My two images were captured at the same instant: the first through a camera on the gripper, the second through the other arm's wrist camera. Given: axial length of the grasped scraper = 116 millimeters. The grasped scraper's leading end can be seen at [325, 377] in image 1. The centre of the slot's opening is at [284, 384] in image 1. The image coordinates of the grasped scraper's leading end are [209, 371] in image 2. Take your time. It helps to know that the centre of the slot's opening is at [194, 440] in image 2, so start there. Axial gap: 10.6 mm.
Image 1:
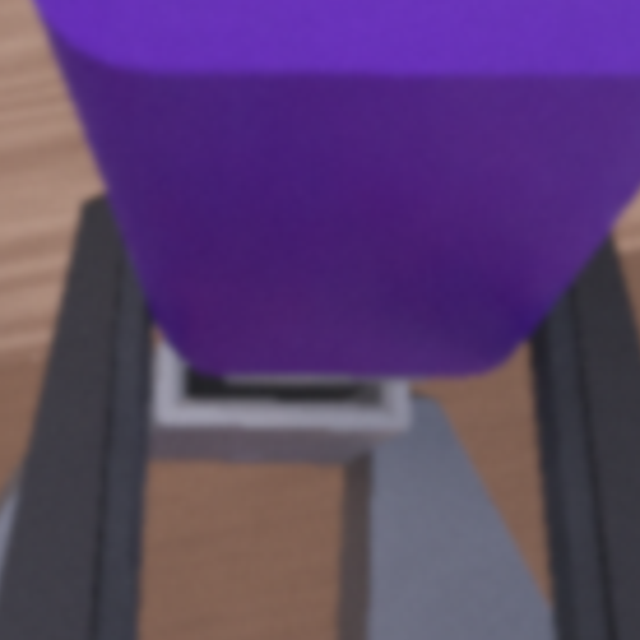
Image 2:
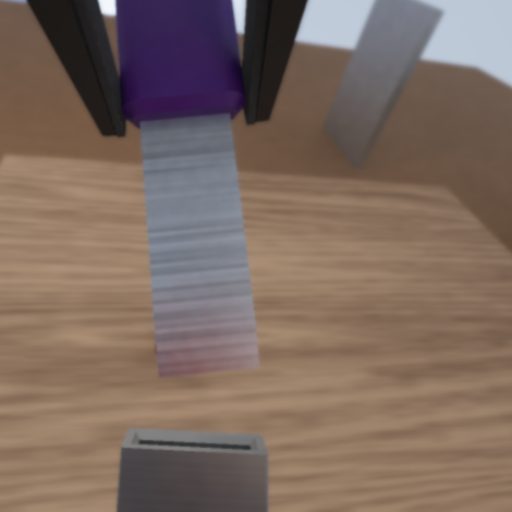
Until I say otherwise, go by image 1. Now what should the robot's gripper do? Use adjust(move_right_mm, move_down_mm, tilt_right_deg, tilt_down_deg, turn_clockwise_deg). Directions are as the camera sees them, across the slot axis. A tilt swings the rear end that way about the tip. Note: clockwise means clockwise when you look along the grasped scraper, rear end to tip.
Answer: adjust(-2.0, -0.8, 8, 0, 0)
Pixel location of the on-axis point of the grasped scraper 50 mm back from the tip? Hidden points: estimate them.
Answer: [343, 269]
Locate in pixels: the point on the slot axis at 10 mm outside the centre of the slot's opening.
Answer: [301, 369]
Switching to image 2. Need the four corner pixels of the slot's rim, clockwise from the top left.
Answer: [140, 433], [250, 439], [252, 447], [137, 441]
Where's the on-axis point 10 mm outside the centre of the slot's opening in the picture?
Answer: [197, 373]
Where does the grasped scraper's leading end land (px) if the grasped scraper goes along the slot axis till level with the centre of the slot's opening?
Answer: [207, 443]
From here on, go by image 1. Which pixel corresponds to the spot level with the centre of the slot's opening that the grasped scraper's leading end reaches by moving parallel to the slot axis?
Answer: [307, 393]
